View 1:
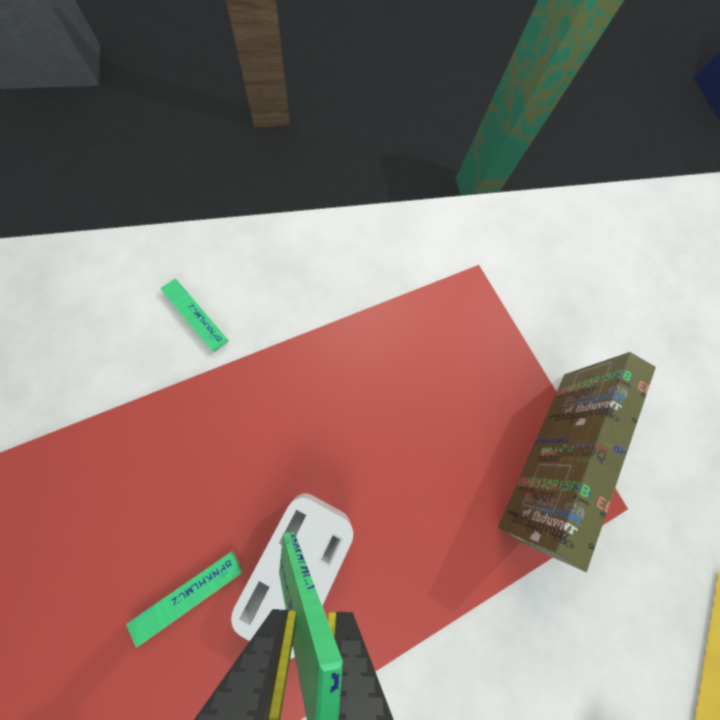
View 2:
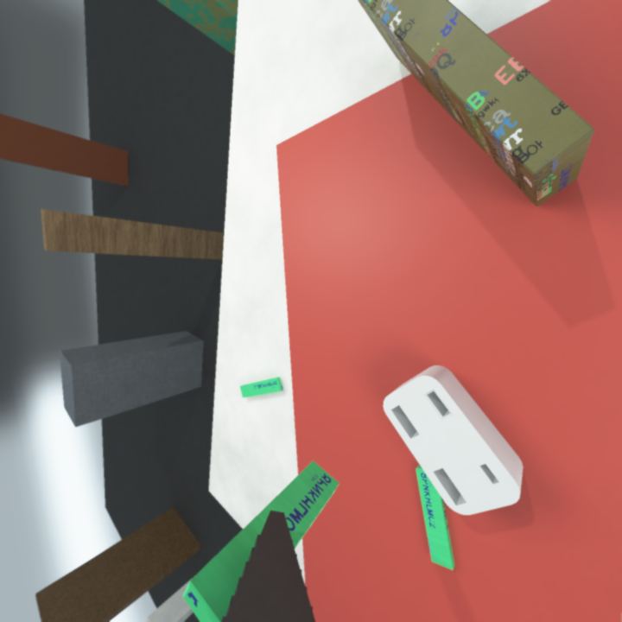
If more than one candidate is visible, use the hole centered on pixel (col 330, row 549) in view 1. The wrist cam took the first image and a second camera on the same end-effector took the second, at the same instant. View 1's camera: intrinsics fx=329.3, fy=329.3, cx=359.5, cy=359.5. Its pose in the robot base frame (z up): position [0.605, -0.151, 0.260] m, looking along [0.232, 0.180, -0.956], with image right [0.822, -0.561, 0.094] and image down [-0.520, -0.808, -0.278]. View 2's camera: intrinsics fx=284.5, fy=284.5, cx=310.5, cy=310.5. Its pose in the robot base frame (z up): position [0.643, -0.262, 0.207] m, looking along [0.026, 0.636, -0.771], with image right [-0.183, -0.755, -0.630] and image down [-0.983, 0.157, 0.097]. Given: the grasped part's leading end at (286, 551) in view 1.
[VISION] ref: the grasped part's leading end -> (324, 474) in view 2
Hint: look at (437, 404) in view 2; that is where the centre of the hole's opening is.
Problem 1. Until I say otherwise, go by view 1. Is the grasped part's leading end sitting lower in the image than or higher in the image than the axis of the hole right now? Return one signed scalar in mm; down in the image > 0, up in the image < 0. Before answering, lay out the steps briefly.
Tip at (286, 551), hole at (330, 549)
Gap along the axis ≈ 84.1 mm
Pushed straight in, it lands at (302, 515)
Its miss has a component of 35.5 px up in the image
Scale that way ≈ 1.75 px/mm
Offset = 35.5 / 1.75 = 20.3 mm
Answer: -20.3
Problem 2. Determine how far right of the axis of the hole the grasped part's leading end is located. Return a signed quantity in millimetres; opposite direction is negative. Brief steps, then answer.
Tip at (286, 551), hole at (330, 549)
Gap along the axis ≈ 84.1 mm
Pushed straight in, it lands at (302, 515)
Its miss has a component of 29.5 px left
Scale that way ≈ 1.59 px/mm
Offset = 29.5 / 1.59 = 18.6 mm
Answer: -18.6
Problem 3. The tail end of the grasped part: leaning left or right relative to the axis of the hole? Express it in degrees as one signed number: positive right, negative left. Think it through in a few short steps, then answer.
Tip at (286, 551)
50 mm back along its center line: (309, 636)
If it were straight, that would be at (263, 607)
The difference has a component of 47.4 px right
At about 4.04 px/mm, that's 47.4 / 4.04 = 11.7 mm
Its tail end leans asin(11.7 / 50) = 14° that way, so its tip points left
Answer: 14
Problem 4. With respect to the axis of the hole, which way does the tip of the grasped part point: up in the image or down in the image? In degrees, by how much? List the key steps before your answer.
Tip at (286, 551)
50 mm back along its center line: (309, 636)
If it were straight, that would be at (263, 607)
The difference has a component of 34.9 px down in the image
At about 4.7 px/mm, that's 34.9 / 4.7 = 7.4 mm
Its tail end leans asin(7.4 / 50) = 9° that way, so its tip points up in the image
Answer: Up, 9°
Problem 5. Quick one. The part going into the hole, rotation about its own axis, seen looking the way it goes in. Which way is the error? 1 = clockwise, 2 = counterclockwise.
2
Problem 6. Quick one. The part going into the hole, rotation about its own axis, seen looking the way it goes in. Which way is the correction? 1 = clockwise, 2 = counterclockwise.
1
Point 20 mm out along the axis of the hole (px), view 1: (330, 559)
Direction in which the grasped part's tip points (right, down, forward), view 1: [-0.32, 0.12, 0.94]
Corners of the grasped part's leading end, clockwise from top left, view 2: (314, 462), (337, 482), (334, 488), (311, 467)
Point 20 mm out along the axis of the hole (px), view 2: (427, 417)
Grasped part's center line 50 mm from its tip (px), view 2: (258, 553)
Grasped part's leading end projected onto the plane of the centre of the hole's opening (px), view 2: (397, 408)
